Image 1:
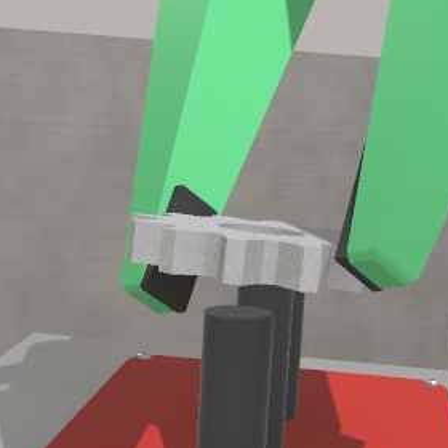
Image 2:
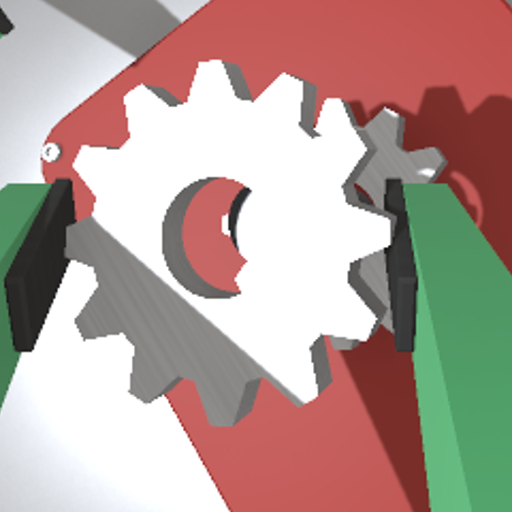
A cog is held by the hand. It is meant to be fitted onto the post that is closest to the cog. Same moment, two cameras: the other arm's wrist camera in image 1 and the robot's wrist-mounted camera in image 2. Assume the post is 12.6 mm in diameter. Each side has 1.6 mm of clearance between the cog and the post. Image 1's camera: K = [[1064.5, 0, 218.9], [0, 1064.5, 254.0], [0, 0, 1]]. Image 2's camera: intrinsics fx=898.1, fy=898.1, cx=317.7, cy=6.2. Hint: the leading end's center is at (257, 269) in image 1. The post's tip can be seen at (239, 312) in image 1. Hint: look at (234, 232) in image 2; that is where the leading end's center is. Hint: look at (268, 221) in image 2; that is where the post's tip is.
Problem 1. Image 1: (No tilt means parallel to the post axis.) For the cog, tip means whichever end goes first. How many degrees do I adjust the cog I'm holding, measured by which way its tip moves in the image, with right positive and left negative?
2.8°

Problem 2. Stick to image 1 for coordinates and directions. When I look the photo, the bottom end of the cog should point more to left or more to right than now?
right

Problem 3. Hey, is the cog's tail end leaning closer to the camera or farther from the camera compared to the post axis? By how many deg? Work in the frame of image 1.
2.8° farther

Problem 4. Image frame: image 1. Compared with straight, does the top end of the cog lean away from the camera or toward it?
away

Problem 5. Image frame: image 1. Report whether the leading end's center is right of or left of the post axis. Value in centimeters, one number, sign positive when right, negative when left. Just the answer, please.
0.27

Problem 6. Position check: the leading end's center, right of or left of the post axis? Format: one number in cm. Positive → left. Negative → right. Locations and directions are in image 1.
-0.27

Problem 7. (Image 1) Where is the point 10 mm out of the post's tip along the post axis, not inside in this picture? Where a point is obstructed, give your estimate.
(242, 257)

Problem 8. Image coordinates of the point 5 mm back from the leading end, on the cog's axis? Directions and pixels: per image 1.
(260, 241)

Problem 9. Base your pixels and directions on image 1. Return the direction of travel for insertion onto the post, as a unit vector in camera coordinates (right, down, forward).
[-0.06, 0.99, 0.16]

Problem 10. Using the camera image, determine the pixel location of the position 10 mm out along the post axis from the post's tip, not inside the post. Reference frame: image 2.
(245, 221)

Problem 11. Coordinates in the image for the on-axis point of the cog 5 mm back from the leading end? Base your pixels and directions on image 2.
(221, 236)

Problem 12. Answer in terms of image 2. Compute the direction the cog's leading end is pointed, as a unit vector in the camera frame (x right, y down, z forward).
[0.26, 0.15, 0.95]

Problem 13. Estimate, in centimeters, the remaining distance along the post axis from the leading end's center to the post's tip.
0.81 cm

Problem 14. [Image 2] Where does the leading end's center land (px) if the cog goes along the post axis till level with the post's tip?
(254, 232)

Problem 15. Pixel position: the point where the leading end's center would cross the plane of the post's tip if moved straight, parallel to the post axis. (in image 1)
(254, 313)
